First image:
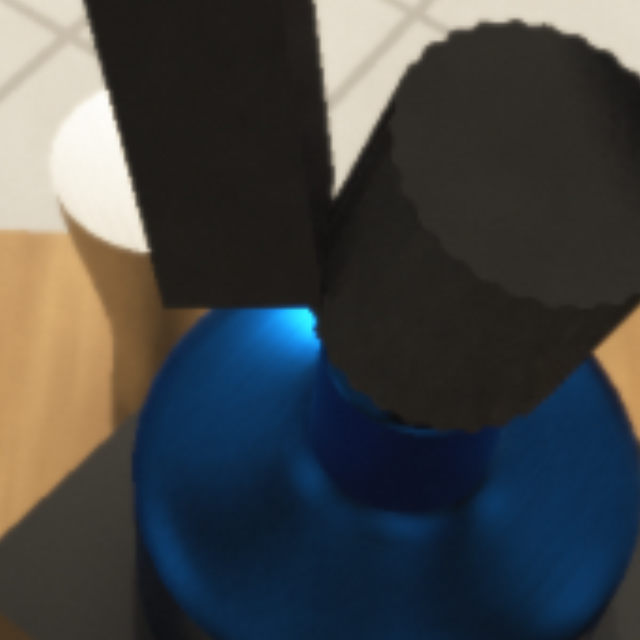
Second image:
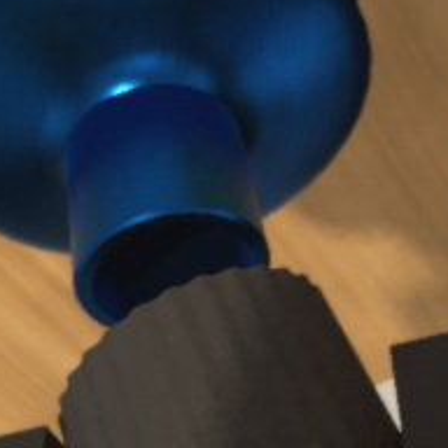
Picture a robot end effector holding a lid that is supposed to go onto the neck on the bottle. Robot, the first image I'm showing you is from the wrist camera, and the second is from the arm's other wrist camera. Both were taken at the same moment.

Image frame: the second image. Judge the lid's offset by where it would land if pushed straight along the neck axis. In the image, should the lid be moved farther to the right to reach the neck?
No

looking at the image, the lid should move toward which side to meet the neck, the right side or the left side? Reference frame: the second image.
the left side

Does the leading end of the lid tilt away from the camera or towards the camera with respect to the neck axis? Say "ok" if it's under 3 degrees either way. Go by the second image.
ok

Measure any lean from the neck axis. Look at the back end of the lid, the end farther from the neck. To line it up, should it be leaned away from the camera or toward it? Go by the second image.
Toward it

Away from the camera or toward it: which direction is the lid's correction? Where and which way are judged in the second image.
Toward the camera.

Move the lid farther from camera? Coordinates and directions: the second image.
No

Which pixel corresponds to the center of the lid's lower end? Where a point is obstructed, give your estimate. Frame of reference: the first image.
(444, 298)

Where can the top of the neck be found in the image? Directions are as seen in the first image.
(424, 343)

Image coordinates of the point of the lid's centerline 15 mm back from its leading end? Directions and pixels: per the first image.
(500, 224)

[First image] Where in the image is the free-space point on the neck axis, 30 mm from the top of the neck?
(469, 157)

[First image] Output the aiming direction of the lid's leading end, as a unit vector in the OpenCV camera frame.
[-0.39, 0.43, 0.81]

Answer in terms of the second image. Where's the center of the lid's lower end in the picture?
(197, 366)

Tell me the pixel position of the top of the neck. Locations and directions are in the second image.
(173, 278)

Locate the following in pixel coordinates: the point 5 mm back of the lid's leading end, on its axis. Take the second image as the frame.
(218, 414)

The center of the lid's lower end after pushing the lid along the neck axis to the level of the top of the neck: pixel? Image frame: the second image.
(183, 280)

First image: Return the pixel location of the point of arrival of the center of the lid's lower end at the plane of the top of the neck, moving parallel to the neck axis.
(431, 351)

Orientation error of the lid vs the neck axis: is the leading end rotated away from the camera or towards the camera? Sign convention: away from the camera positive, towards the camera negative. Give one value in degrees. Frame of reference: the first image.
4

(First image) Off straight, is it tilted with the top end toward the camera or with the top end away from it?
Top toward

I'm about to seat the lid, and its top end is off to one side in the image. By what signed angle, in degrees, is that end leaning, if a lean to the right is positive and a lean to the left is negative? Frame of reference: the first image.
12°

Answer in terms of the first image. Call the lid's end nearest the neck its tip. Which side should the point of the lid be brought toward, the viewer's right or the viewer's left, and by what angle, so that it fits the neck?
The viewer's right, 12°
